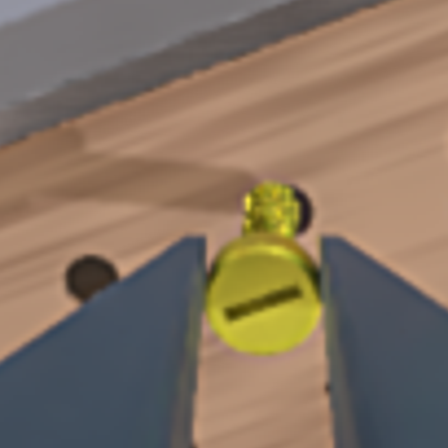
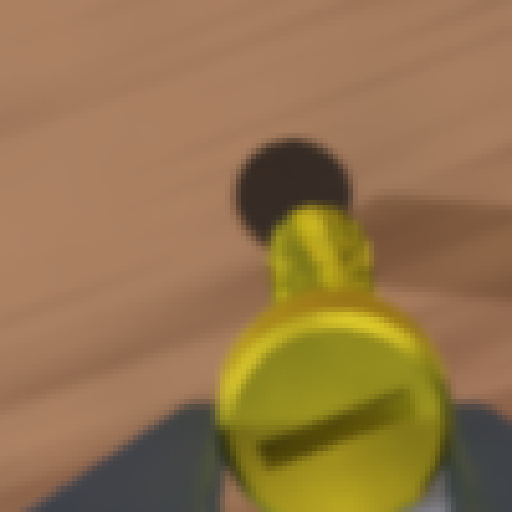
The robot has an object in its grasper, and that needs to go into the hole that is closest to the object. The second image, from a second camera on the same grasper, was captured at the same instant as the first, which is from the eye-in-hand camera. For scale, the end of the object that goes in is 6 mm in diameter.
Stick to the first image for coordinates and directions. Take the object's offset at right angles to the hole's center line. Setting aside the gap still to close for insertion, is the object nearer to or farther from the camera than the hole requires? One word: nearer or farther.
nearer

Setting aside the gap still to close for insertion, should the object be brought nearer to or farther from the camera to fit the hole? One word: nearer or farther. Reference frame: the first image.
farther

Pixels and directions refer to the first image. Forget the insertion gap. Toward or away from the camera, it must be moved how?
Away from the camera

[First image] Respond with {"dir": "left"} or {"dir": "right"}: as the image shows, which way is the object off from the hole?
{"dir": "left"}

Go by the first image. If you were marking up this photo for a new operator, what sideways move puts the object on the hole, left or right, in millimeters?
Right, 1.5 mm

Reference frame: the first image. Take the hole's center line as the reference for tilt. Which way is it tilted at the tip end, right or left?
right

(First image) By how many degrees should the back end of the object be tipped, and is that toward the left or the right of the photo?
2°, toward the right.

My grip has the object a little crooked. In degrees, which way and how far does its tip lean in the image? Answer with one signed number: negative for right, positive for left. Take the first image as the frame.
-2°
